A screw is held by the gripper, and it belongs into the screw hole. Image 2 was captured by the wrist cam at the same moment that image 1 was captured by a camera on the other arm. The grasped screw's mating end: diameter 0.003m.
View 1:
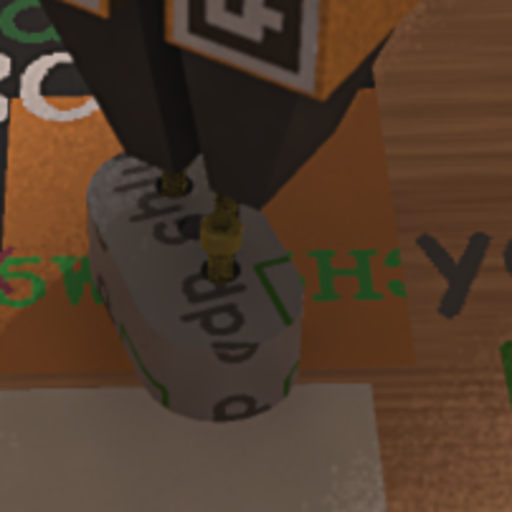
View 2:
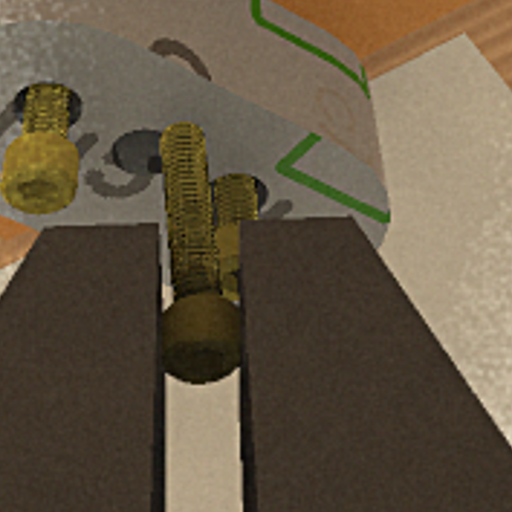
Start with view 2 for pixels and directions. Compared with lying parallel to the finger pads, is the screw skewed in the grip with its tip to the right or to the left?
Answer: Left

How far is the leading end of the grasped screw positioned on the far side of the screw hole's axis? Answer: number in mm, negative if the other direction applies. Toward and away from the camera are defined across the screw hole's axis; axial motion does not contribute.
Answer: -2

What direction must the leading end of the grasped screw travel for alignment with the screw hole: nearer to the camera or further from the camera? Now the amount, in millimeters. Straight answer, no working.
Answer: 2 mm further

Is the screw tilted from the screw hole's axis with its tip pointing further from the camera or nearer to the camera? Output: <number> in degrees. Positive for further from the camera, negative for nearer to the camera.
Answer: 0.3

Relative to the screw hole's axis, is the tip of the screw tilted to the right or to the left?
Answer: Left

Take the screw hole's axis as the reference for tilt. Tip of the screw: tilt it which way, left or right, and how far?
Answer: 3.9° to the right
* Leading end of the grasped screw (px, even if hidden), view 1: x=225, y=222
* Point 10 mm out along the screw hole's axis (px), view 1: x=197, y=160
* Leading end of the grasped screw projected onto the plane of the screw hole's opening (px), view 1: x=225, y=225
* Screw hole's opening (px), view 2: x=144, y=153
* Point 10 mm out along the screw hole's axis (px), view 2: x=141, y=279
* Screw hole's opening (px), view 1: x=197, y=226

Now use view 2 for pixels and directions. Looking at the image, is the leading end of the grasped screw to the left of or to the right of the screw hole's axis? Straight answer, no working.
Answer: Right
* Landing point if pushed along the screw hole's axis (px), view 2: x=182, y=131
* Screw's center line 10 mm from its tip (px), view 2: x=194, y=261
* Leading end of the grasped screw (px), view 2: x=182, y=136
